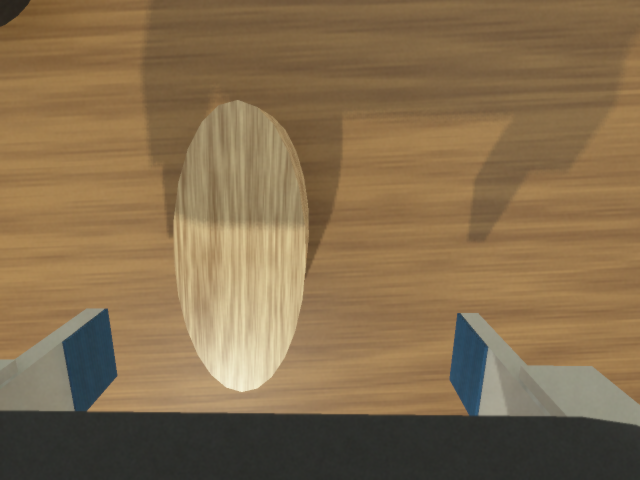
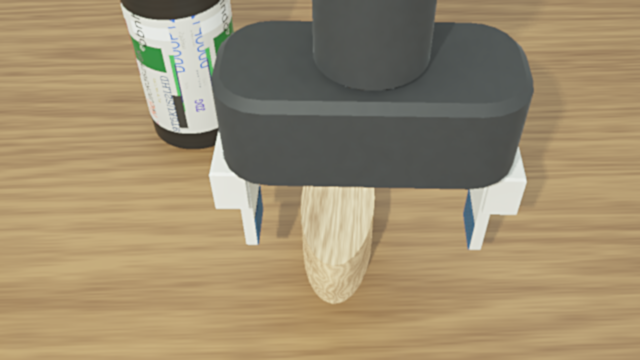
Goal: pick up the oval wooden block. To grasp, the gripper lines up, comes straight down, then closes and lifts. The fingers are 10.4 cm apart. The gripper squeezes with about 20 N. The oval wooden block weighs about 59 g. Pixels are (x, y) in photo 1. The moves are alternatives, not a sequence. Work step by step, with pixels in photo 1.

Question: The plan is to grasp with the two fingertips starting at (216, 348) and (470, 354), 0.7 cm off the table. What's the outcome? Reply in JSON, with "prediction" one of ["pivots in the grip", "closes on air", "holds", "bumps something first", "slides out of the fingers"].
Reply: Way in: clear.
The fingers overlap it by 2.9 cm from their tips.
They meet a corner or a slope.
That's too steep for friction to hold.
Answer: {"prediction": "slides out of the fingers"}

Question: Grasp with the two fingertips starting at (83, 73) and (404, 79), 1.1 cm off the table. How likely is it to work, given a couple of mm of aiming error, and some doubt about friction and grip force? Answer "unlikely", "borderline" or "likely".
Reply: Way in: clear.
The fingers overlap it by 2.4 cm from their tips.
They only catch its edge, so the first finger pushes it aside.
Answer: unlikely

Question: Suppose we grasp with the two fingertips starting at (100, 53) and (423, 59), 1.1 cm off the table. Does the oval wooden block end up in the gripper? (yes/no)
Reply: Way in: clear.
Between the pads: nothing. They close 0.4 cm to the side of it.
Answer: no

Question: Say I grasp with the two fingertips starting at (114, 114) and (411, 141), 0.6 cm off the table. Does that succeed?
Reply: Way in: clear.
The fingers overlap it by 2.9 cm from their tips.
Width at the pads: 2.9 cm
Once gripped, the pads press on it about 20° from head-on.
Weight: about 59 g
Center of mass: (250, 245), 3.8 cm horizontally from the middle of where it's gripped
The pads can hold that.
Answer: Yes

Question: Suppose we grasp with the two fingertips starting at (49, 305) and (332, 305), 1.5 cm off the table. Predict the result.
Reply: Way in: clear.
The fingers overlap it by 2.0 cm from their tips.
Width at the pads: 3.8 cm
Once gripped, the pads press on it about 10° from head-on.
Weight: about 59 g
Center of mass: (250, 245), 2.3 cm horizontally from the middle of where it's gripped
The pads can hold that.
Answer: It's held firmly, and lifts cleanly.

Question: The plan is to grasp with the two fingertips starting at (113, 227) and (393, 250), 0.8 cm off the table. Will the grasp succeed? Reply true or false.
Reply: Way in: clear.
The fingers overlap it by 2.7 cm from their tips.
Width at the pads: 3.9 cm
Once gripped, the pads press on it head-on.
Weight: about 59 g
Center of mass: (250, 245), 0.0 cm horizontally from the middle of where it's gripped
The pads can hold that.
Answer: true
